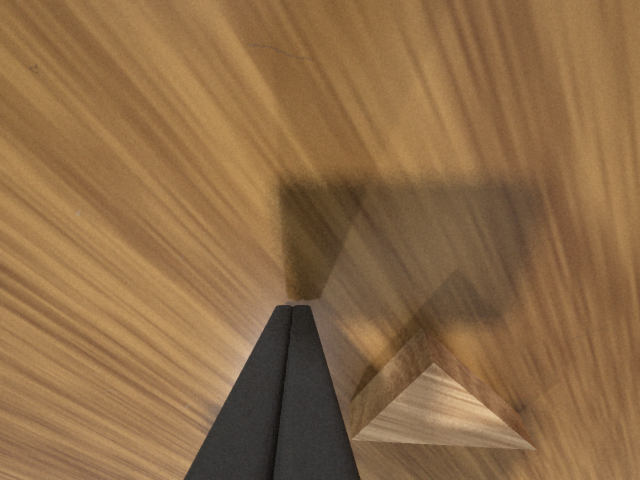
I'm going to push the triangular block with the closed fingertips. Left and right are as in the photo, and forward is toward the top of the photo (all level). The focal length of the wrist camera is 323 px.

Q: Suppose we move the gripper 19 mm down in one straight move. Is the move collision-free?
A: No.

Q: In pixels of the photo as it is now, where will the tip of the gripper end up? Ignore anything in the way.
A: (299, 279)

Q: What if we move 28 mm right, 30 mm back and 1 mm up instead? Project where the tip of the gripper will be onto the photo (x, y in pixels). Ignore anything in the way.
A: (383, 389)

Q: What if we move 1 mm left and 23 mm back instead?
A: (296, 373)

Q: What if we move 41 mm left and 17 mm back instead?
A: (164, 359)

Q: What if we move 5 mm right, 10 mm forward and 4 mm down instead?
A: (312, 287)

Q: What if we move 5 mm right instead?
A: (313, 323)
